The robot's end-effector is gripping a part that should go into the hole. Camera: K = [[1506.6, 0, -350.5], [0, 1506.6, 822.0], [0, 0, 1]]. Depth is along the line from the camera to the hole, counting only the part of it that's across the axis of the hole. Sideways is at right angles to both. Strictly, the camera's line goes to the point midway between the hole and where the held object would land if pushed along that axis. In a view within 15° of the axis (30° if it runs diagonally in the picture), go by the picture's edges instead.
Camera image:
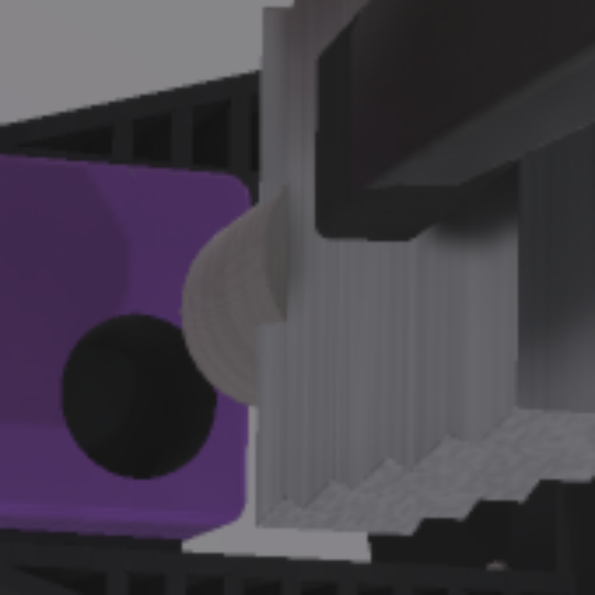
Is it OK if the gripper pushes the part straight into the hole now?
Yes. It's lined up and straight, so push it straight in.
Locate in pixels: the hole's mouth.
[139, 396]
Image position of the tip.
[265, 317]
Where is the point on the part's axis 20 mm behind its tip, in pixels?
[420, 222]
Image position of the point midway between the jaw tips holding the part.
[522, 152]
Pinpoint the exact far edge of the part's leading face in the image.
[336, 273]
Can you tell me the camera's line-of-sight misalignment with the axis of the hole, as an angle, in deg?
30
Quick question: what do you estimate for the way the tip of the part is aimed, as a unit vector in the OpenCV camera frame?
[-0.15, 0.00, 0.99]
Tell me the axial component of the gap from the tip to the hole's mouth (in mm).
22.9
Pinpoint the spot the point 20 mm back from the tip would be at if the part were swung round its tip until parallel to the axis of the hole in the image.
[419, 222]
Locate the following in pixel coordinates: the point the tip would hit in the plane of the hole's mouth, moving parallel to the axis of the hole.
[139, 394]
